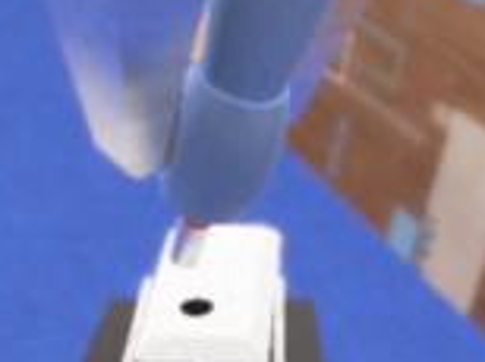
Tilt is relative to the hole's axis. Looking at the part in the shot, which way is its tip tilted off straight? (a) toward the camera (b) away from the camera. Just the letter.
b
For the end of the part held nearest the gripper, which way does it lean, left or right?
right
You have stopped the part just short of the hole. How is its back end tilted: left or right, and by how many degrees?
Right, 15°
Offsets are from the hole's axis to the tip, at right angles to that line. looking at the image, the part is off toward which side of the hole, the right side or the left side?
the left side
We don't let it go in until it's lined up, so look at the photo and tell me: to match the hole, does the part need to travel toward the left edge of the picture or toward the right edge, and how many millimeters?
Toward the right edge, 1.1 mm
